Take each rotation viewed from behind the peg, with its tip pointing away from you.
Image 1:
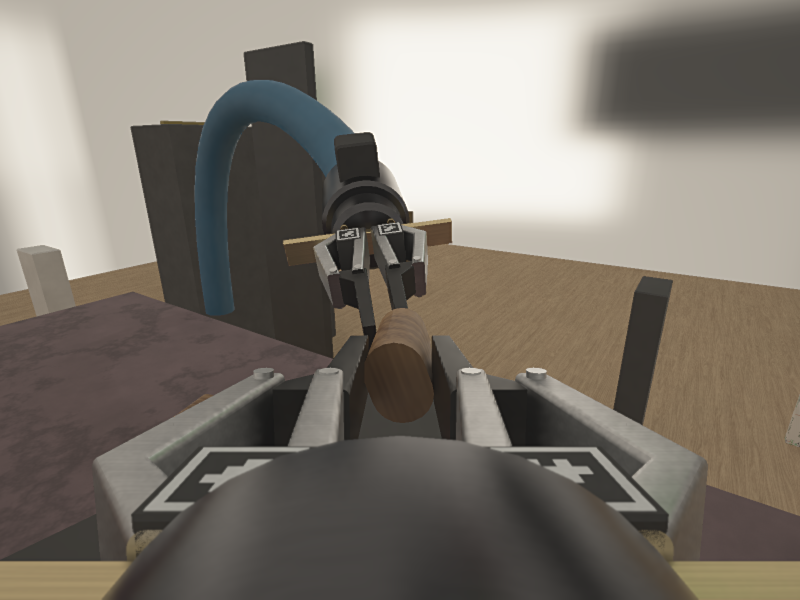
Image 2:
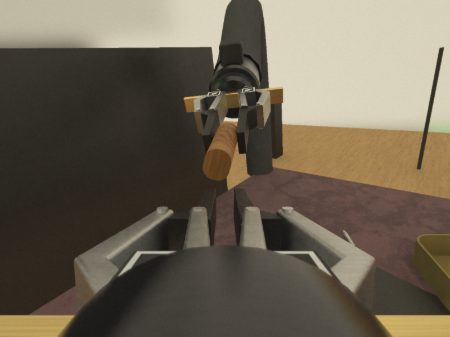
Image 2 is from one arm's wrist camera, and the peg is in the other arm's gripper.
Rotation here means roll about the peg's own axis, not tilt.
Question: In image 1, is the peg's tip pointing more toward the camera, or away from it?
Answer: away

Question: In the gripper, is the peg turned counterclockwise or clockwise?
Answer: counterclockwise
